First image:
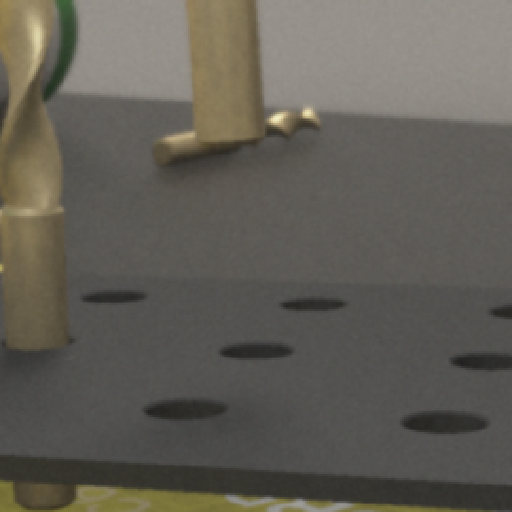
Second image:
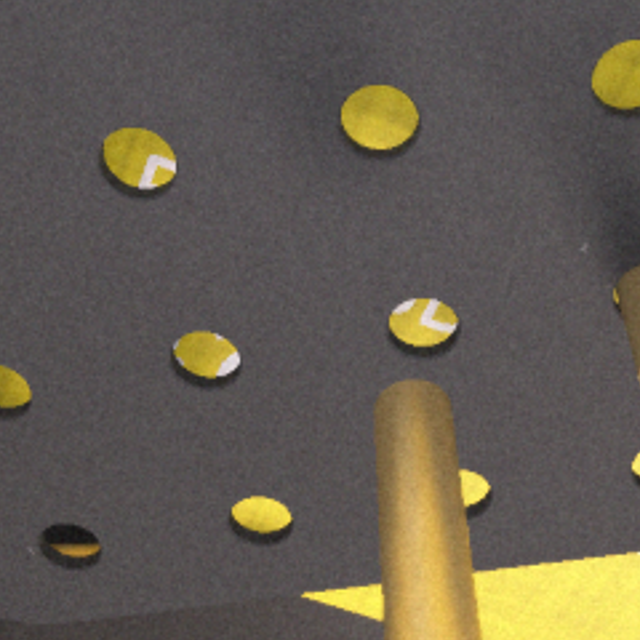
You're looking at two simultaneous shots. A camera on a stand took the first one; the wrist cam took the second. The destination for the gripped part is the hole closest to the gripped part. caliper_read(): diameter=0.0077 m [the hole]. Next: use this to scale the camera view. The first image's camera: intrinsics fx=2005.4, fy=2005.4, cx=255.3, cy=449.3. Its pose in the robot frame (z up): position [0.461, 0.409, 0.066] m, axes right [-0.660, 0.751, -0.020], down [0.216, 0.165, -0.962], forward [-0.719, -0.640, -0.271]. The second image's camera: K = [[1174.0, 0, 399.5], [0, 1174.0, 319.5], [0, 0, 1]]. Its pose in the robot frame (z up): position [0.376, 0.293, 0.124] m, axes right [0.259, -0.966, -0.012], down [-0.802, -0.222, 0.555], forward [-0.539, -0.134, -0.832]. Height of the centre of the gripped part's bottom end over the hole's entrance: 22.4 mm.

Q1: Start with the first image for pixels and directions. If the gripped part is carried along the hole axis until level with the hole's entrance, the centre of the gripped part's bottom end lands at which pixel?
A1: (236, 365)
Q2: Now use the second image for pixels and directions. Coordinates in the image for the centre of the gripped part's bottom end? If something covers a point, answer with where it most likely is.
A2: (412, 405)
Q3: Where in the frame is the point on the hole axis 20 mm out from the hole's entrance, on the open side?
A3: (424, 448)
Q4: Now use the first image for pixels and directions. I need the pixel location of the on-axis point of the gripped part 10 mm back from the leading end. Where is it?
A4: (224, 42)
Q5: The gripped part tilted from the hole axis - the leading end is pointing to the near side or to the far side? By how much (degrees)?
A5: 2° to the near side
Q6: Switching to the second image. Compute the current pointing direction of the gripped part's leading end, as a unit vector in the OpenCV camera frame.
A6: [-0.05, -0.57, 0.82]
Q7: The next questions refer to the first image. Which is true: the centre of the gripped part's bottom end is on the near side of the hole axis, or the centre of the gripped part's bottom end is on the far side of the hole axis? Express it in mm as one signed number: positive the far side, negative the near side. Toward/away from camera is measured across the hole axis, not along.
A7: -6.7
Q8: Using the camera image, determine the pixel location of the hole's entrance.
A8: (256, 350)
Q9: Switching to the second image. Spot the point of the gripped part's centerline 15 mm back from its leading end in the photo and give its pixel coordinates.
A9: (422, 524)
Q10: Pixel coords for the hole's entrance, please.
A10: (423, 329)
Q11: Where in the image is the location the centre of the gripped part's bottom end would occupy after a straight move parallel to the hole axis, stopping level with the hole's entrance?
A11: (413, 274)
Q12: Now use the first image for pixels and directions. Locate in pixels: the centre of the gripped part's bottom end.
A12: (231, 145)
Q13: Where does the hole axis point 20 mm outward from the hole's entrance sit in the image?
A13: (252, 160)
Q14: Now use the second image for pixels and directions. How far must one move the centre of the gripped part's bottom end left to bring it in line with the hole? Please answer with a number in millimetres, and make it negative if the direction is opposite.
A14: -1.1
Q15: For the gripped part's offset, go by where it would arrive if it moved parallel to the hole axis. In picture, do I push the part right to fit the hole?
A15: Yes
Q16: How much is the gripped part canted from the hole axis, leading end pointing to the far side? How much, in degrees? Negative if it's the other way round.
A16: -1
